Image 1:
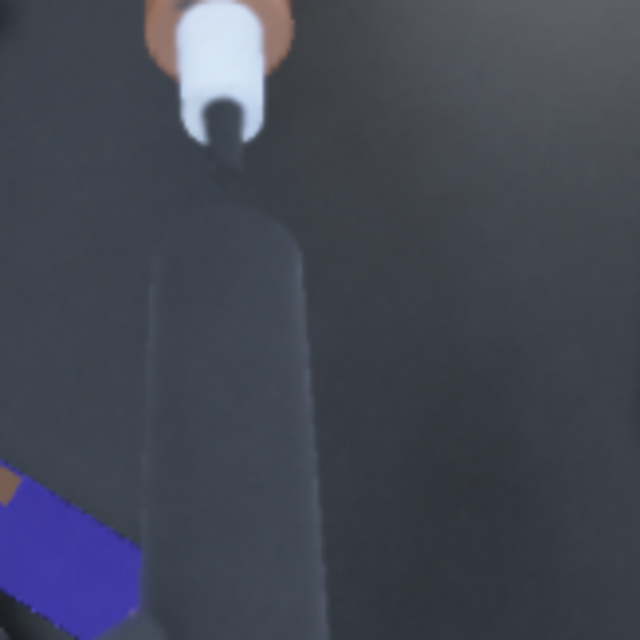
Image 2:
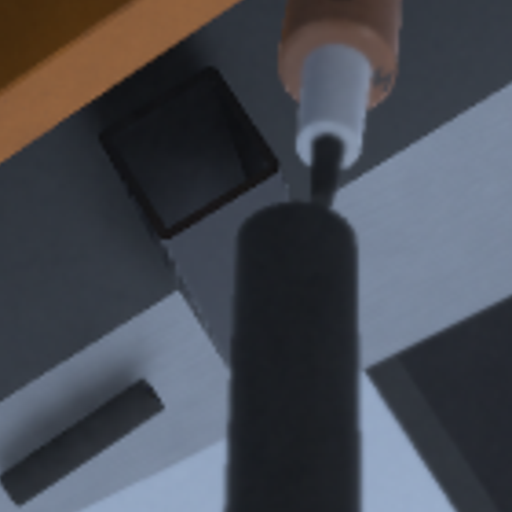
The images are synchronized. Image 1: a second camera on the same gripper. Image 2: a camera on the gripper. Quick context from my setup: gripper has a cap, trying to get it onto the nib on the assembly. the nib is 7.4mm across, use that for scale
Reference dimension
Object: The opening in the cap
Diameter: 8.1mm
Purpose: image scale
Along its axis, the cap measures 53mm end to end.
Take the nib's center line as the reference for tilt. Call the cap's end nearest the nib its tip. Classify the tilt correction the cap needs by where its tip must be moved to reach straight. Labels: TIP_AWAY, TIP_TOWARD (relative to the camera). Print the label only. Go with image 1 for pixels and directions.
TIP_TOWARD

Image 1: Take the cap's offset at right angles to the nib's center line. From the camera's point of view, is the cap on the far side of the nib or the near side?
The far side

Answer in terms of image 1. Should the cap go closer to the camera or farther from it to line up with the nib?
Closer

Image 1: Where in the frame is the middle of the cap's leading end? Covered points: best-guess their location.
(226, 265)

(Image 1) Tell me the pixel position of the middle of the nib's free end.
(226, 173)

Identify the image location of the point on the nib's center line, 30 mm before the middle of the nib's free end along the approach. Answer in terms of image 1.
(239, 439)

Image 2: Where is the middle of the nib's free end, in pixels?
(322, 201)

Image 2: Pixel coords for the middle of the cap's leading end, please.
(296, 242)

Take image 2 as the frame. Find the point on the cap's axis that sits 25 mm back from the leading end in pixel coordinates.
(293, 457)

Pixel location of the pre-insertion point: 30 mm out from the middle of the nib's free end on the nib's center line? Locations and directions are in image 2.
(295, 435)

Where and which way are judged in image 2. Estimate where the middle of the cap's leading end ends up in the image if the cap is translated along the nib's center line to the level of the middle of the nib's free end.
(303, 184)

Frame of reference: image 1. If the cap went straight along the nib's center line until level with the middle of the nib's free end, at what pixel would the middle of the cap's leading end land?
(223, 200)

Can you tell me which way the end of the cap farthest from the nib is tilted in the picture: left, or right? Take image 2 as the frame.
Right

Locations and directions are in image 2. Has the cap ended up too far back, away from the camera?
No
